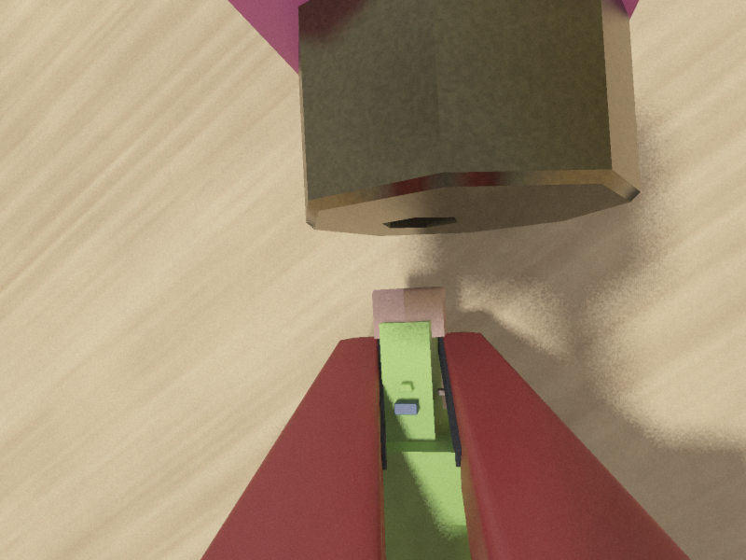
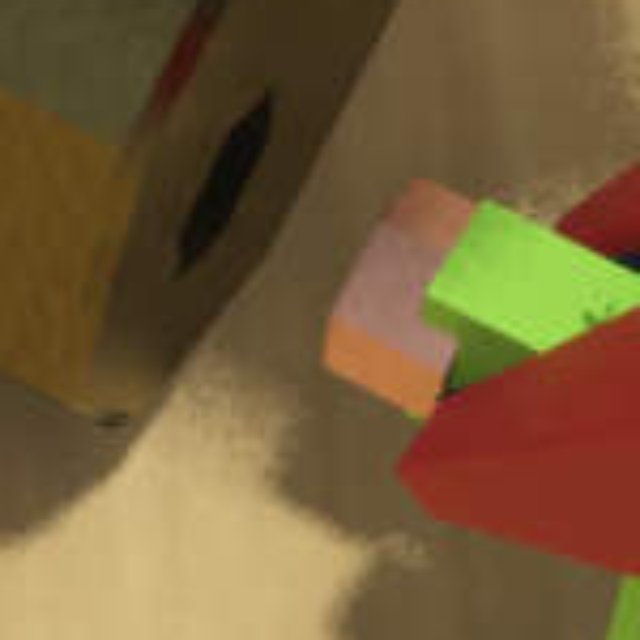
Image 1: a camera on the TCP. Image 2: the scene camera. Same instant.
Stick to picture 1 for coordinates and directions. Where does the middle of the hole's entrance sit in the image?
[420, 223]
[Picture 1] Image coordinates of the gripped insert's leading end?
[409, 288]
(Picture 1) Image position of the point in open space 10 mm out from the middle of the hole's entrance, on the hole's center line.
[423, 275]
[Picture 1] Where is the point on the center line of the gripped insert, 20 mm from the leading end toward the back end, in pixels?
[415, 396]
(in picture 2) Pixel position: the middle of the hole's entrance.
[226, 183]
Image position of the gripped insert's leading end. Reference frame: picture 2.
[368, 269]
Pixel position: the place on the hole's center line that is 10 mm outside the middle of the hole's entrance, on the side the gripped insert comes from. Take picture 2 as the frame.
[352, 248]
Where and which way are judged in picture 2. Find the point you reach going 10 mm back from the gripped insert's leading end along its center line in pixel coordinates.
[498, 335]
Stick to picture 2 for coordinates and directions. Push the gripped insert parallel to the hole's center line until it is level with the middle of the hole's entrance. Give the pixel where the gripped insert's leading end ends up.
[210, 189]
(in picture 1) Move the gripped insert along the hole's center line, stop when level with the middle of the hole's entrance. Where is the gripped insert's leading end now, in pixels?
[405, 222]
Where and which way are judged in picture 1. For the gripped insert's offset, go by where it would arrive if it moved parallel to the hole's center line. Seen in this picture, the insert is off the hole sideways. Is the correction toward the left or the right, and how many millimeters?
Toward the right, 3 mm
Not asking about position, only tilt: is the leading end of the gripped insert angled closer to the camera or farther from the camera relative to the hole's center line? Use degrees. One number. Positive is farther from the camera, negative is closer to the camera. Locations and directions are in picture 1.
0
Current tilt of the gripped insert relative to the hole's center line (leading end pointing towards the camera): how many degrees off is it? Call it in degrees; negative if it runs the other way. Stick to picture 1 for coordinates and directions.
0
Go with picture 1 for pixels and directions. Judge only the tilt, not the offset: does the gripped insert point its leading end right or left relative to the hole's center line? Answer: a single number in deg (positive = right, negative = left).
0
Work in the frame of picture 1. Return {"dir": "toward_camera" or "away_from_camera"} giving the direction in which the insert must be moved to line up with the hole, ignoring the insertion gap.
{"dir": "away_from_camera"}
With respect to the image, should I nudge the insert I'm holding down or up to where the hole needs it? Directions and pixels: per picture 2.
up
